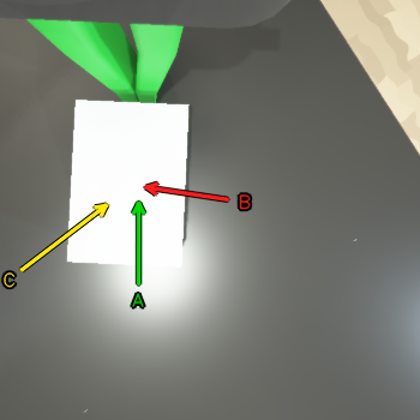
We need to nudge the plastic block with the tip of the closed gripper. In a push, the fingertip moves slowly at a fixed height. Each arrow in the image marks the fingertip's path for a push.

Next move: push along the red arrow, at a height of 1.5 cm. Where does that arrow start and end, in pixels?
From [227, 199] to [146, 187]

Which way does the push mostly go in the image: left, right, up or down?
left

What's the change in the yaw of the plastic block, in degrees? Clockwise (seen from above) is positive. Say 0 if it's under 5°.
0
